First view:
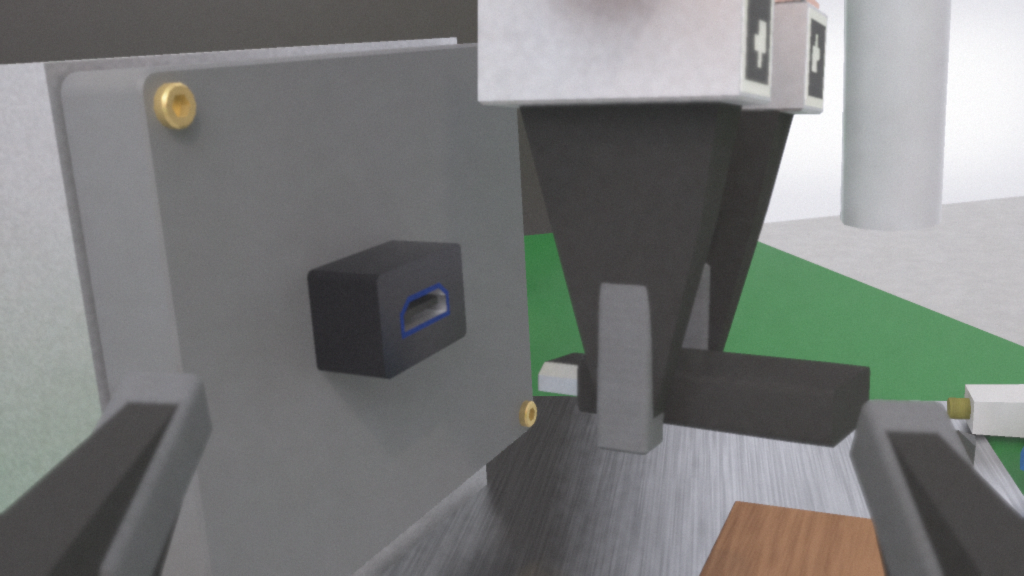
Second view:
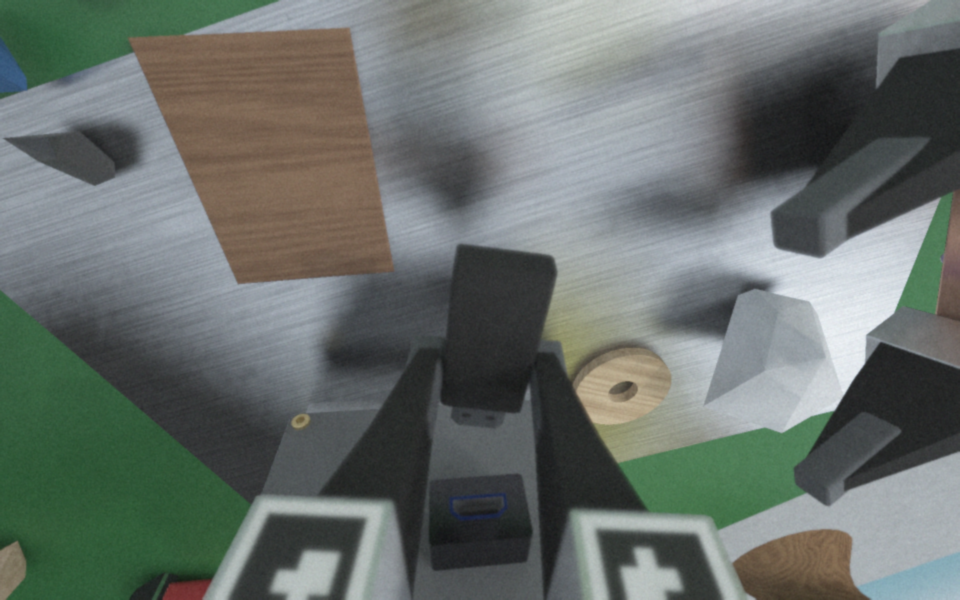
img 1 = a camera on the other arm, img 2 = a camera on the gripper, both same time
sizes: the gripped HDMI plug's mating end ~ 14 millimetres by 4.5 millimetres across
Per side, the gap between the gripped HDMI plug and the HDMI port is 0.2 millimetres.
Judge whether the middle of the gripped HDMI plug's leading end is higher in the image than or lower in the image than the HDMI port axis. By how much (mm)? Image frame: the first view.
Lower, 8.5 mm
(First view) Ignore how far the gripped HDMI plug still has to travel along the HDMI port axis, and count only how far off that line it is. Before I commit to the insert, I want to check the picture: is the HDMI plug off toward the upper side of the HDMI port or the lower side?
It's off toward the lower side in the picture.
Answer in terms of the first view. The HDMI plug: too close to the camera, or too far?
Too far
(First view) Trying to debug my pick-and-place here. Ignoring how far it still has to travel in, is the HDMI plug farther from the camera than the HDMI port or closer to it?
Farther
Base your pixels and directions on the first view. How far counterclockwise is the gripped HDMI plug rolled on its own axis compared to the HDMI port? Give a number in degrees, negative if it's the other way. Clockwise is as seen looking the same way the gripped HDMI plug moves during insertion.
-7
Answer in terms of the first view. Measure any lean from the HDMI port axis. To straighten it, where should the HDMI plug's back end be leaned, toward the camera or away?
It should be leaned away from the camera.
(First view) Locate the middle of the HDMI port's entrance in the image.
(425, 308)
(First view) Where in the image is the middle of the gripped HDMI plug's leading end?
(558, 369)
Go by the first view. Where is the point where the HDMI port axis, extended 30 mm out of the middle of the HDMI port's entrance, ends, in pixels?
(577, 320)
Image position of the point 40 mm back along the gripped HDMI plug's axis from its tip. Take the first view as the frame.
(788, 397)
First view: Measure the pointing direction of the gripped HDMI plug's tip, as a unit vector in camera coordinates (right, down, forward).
[-0.84, -0.06, 0.55]
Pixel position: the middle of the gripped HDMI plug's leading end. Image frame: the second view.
(476, 420)
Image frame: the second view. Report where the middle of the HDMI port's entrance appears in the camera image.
(478, 506)
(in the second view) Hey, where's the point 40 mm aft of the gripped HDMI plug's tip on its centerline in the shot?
(498, 297)
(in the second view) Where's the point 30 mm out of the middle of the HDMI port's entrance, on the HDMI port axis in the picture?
(480, 439)
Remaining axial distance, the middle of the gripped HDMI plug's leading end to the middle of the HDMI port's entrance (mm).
26.1 mm
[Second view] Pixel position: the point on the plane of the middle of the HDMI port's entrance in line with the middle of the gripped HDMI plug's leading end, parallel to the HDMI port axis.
(475, 477)
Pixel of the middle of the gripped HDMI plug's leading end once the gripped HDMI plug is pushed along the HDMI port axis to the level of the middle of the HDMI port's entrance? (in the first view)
(429, 355)
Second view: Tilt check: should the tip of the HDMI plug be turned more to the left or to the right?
right
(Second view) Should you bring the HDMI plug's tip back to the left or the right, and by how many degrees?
The right, 6°
